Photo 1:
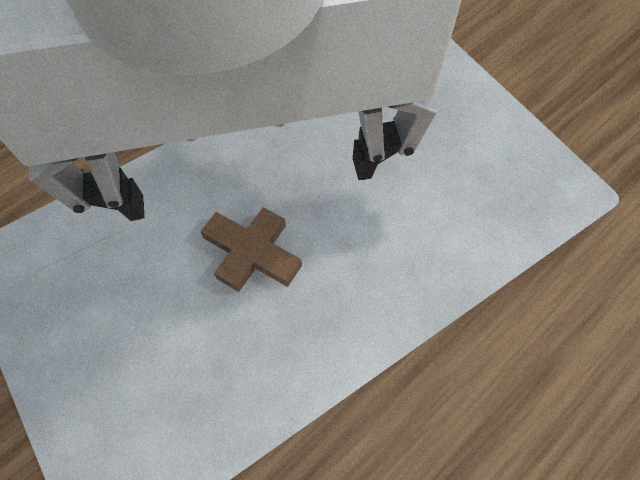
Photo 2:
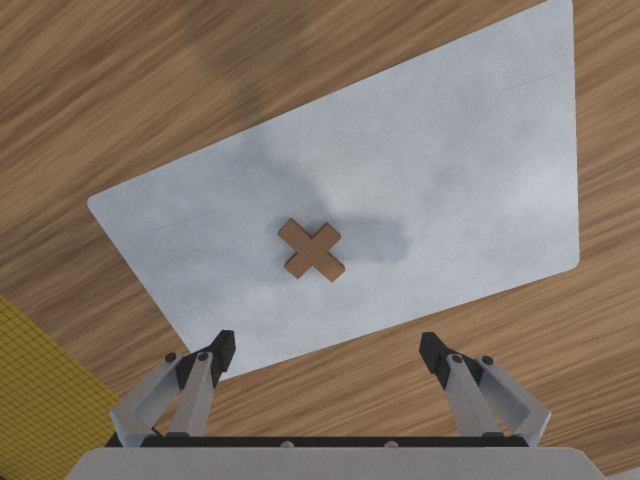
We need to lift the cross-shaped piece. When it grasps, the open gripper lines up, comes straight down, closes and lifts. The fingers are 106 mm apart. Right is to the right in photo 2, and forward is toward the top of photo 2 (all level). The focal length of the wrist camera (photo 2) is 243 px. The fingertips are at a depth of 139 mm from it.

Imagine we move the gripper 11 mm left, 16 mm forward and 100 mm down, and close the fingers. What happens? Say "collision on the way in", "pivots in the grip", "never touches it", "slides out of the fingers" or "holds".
holds

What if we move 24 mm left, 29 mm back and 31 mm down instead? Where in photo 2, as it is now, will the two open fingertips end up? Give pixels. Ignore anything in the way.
[219, 341] and [365, 343]

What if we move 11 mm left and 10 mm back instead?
[217, 353] and [398, 355]

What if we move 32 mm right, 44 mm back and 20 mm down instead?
[296, 369] and [444, 370]

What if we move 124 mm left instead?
[11, 342] and [203, 344]
